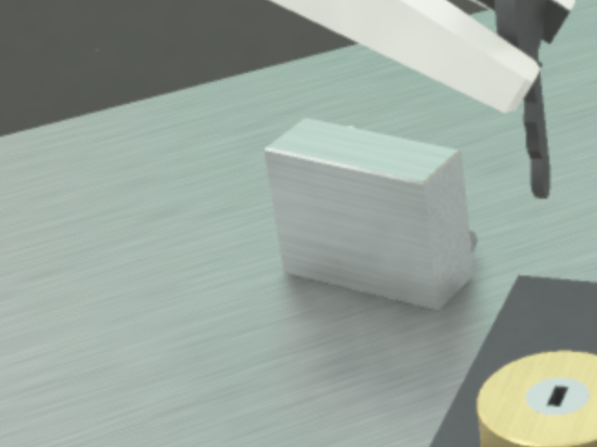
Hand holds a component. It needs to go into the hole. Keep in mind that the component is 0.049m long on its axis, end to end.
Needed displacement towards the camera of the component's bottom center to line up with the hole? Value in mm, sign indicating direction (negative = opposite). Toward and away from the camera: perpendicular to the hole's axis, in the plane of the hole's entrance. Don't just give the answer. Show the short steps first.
Bottom at (542, 195), hole at (557, 396)
Gap along the axis ≈ 44.1 mm
Pushed straight in, it lands at (557, 396)
Its miss has a component of 0.5 px towards the camera
Scale that way ≈ 3.1 px/mm
Offset = 0.5 / 3.1 = 0.2 mm
Answer: -0.2
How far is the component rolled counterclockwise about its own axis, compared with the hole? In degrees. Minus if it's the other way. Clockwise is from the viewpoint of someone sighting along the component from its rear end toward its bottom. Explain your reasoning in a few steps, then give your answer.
Across its bottom, its midline runs from (536, 195) to (548, 195)
Matched to the hole, that would run from (536, 195) to (548, 196)
So it's rolled about 2° counterclockwise
Answer: 2
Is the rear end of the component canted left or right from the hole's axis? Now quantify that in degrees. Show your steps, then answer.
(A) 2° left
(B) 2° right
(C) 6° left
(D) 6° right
Bottom at (542, 195)
30 mm back along its center line: (526, 49)
If it were straight, that would be at (530, 42)
The difference has a component of 4.8 px left
At about 5.94 px/mm, that's 4.8 / 5.94 = 0.8 mm
Its rear end leans asin(0.8 / 30) = 2° that way, so its bottom points right
Answer: A
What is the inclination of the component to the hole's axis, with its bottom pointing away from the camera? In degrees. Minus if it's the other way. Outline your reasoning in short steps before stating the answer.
If it were straight, the component would be seen about 60° from end-on
It's seen about 55° from end-on
Its rear end leans 60 - 55 = 5° towards the camera, so its bottom points away from the camera
Answer: 5
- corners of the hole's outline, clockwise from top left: (555, 385), (569, 386), (560, 407), (546, 405)
